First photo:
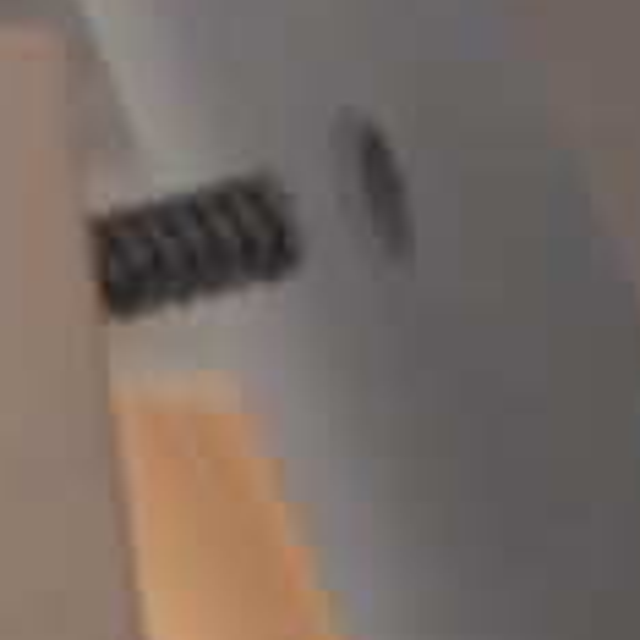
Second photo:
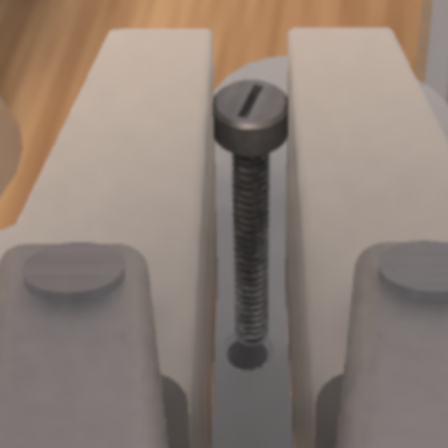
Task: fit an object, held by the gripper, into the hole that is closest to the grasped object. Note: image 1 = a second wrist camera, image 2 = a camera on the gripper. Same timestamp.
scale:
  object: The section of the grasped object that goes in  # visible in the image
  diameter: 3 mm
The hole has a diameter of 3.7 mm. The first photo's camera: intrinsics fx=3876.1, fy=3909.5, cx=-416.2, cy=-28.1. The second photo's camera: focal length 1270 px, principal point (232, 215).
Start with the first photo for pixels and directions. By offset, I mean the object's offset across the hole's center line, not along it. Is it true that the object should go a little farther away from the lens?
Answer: Yes
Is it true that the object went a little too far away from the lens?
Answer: No
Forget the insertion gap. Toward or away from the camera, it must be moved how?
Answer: Away from the camera
